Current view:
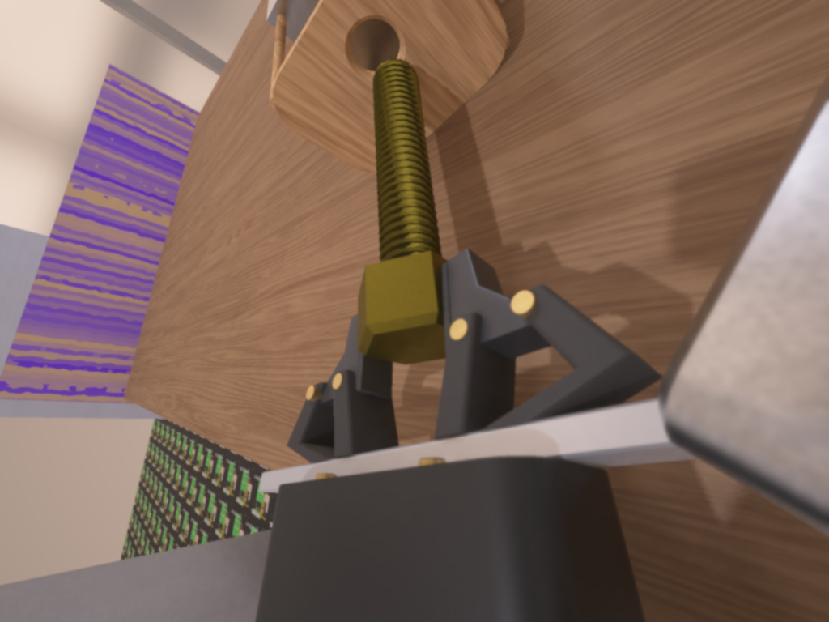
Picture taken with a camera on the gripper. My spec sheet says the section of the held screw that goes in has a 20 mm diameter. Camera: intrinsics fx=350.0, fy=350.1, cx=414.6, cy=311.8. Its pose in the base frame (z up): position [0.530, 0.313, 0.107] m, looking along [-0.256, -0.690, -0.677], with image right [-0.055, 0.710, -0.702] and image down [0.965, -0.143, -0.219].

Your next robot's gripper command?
Shift the held screw 7 mm left and 11 mm towards the camera. Then slide it straight in.
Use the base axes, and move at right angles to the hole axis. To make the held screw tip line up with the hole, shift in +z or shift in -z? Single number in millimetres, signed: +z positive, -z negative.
13
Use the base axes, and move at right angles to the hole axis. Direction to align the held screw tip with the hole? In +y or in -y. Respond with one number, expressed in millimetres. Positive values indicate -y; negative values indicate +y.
-3
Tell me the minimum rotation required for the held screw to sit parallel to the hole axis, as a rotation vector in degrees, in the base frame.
[-1, 3, 0]
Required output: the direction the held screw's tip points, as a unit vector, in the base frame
[-0.97, -0.23, -0.05]
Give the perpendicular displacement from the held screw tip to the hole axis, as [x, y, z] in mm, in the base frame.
[-0.6, 2.7, 12.9]
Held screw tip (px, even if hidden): (395,82)
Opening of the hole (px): (375,50)
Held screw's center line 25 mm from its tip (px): (398,120)
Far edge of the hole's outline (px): (379,76)
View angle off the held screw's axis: 30 degrees
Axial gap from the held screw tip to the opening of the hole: 3 mm
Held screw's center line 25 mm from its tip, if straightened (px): (401,122)
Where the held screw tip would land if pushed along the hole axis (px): (394,77)
